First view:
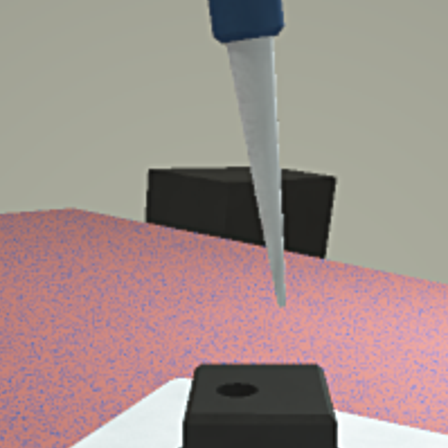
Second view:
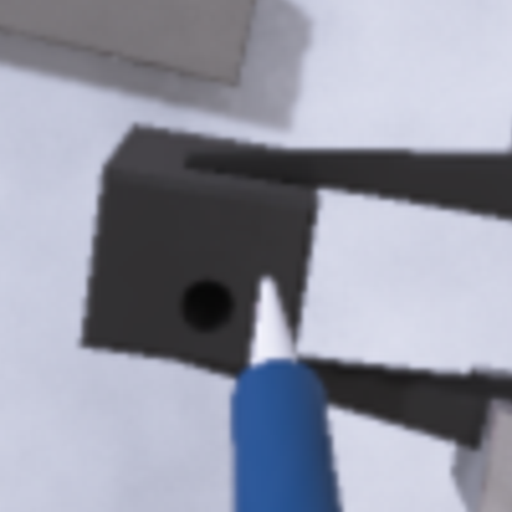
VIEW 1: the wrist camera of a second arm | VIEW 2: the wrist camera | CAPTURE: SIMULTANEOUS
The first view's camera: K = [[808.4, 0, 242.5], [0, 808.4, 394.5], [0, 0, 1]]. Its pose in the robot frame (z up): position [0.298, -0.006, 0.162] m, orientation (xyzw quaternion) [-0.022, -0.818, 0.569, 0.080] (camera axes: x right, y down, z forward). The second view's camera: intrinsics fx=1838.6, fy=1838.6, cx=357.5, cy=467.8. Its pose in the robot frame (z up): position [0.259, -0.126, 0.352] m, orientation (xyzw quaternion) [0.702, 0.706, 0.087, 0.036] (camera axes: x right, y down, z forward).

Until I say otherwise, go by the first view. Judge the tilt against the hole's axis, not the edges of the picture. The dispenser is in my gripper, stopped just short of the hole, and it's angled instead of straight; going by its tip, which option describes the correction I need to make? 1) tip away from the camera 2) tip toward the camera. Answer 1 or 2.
2
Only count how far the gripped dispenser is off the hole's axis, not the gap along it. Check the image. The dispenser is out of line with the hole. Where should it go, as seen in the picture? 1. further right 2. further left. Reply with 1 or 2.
2
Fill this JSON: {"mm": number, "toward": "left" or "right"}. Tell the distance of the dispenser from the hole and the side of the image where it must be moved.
{"mm": 6.9, "toward": "left"}
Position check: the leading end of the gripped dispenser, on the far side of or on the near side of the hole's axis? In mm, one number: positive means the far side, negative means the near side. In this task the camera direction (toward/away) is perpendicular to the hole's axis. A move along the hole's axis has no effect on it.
-6.7
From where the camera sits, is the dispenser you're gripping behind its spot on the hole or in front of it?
In front
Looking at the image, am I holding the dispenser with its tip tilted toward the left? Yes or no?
No
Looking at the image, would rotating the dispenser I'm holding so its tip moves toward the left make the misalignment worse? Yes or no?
No
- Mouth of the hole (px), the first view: (237, 390)
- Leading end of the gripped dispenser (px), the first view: (282, 306)
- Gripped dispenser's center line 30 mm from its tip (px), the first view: (255, 91)
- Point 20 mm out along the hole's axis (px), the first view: (236, 267)
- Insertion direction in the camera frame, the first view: [0.00, 0.94, 0.33]
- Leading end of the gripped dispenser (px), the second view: (267, 283)
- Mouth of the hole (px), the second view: (207, 306)
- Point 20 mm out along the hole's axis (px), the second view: (202, 339)
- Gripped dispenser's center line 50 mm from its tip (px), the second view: (282, 453)
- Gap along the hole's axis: 15.5 mm
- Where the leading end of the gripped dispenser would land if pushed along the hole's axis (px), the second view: (268, 261)
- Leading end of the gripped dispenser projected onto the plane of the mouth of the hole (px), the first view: (280, 404)
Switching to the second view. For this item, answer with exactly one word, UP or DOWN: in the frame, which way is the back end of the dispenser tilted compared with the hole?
DOWN
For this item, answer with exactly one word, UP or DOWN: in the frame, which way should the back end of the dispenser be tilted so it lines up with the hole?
UP
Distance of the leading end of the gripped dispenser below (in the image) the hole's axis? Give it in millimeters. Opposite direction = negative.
-5.7
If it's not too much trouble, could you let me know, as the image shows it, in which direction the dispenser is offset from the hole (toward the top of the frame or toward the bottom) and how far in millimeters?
Toward the top of the frame, 5.7 mm
